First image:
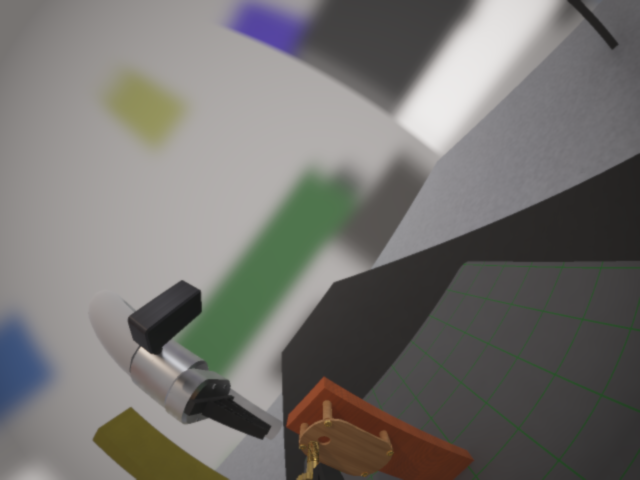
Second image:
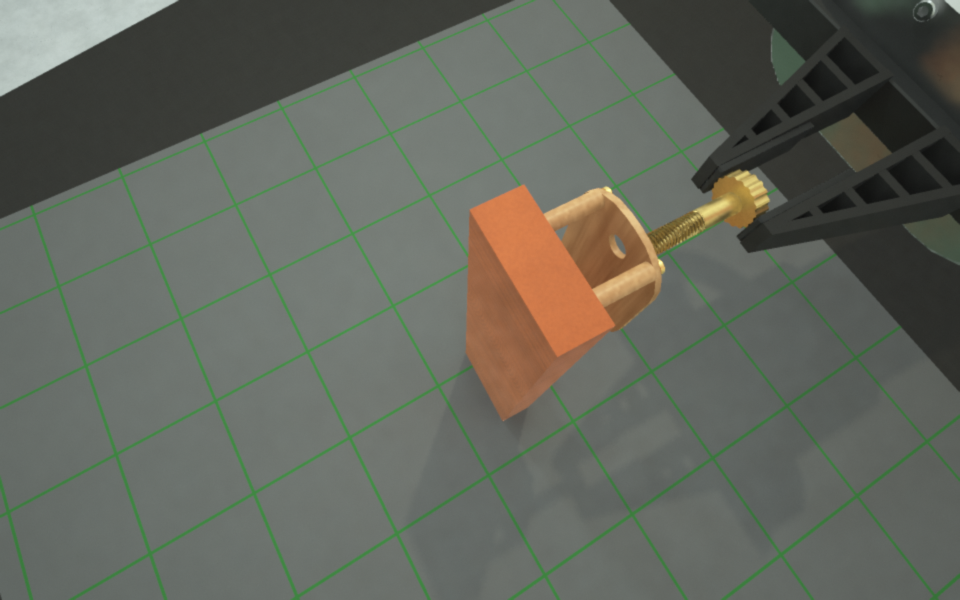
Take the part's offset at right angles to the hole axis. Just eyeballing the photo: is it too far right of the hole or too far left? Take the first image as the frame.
It's too far left.
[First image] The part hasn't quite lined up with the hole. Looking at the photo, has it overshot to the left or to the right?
It has overshot to the left.
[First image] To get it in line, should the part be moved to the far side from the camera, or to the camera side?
To the camera side, 1 mm.
